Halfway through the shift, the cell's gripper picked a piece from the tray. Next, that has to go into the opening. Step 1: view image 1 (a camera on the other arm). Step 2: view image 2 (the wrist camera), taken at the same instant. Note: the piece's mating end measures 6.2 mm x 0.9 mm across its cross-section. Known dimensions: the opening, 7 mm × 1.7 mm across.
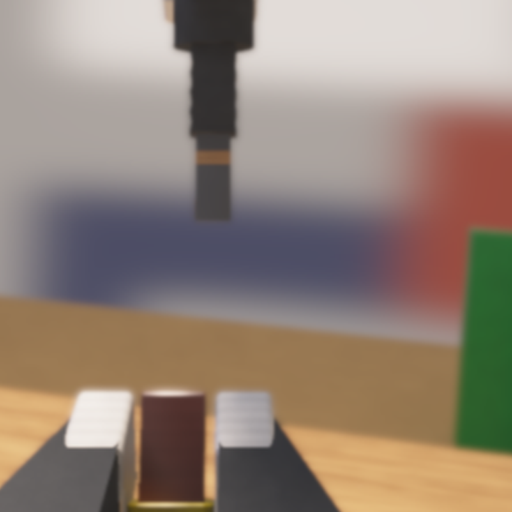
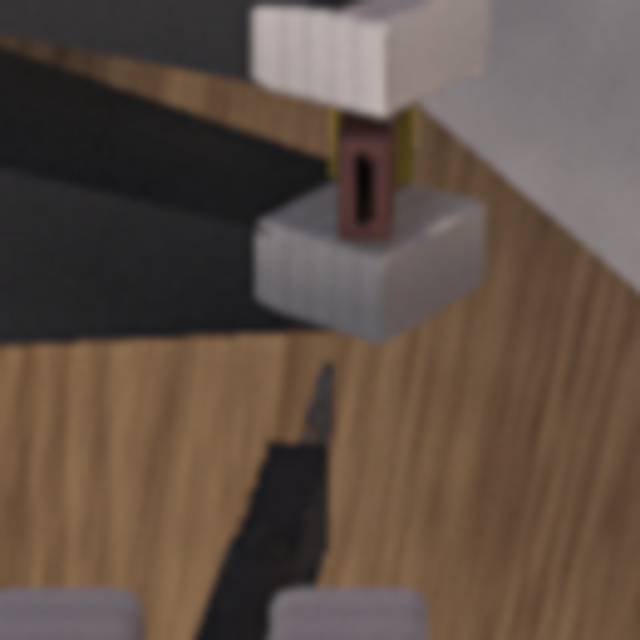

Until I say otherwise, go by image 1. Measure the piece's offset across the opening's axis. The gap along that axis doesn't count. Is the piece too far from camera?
No
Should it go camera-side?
No.
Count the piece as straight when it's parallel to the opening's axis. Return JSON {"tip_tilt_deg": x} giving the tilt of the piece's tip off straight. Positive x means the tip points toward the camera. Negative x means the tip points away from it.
{"tip_tilt_deg": -4}
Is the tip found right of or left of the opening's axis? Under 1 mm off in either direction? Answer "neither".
right
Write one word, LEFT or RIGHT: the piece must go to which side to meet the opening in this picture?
LEFT
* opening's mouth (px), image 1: [174, 391]
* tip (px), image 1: [212, 221]
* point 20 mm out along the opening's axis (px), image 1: [176, 266]
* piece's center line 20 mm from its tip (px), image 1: [213, 106]
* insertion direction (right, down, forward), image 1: [0.00, 0.96, -0.29]
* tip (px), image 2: [328, 395]
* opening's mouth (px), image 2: [363, 190]
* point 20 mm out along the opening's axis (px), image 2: [351, 285]
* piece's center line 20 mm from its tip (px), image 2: [287, 533]
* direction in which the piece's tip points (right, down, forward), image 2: [0.13, -0.27, 0.95]
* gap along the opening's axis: 27.3 mm
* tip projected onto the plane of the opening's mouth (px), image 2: [348, 251]
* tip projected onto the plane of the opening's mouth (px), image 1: [211, 391]
